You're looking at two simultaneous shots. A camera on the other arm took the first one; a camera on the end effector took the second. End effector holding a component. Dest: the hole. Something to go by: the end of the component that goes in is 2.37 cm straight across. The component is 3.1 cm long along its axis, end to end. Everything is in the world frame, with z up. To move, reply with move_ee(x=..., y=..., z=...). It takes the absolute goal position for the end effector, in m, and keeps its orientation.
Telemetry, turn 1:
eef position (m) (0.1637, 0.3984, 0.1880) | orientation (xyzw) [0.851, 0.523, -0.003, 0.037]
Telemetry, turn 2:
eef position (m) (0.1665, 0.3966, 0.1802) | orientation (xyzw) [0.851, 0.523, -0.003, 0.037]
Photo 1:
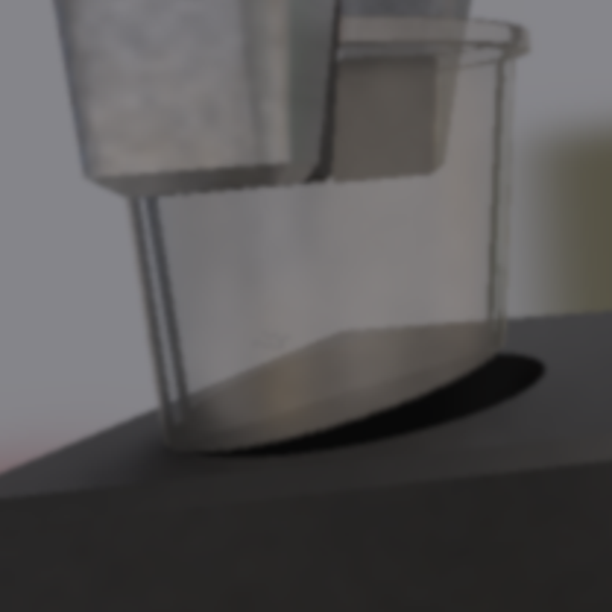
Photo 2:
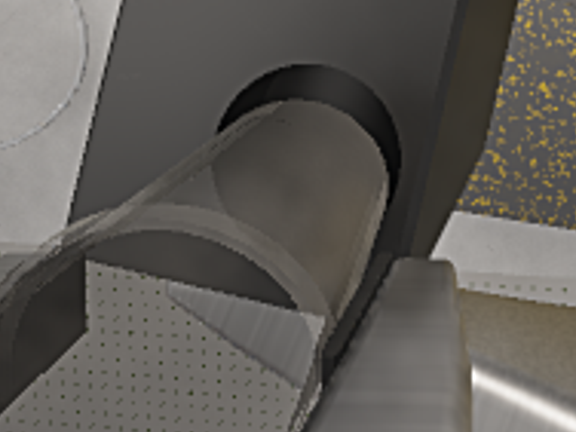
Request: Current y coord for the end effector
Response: 0.3966

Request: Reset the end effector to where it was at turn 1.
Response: move_ee(x=0.1637, y=0.3984, z=0.1880)
